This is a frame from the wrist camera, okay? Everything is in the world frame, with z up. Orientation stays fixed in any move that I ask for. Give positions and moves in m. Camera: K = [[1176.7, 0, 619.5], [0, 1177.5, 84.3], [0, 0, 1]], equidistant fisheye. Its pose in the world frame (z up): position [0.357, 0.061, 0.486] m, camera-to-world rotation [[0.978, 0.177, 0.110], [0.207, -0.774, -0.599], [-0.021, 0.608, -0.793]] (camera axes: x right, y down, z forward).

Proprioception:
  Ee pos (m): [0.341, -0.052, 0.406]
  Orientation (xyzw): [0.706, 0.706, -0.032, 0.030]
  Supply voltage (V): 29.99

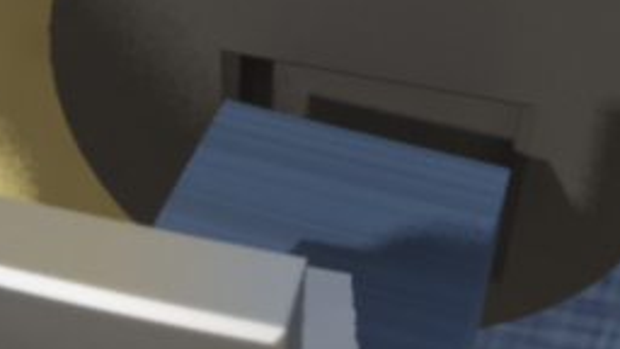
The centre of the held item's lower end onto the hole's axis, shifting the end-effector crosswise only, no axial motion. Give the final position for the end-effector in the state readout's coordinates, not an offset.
[0.341, -0.052, 0.406]
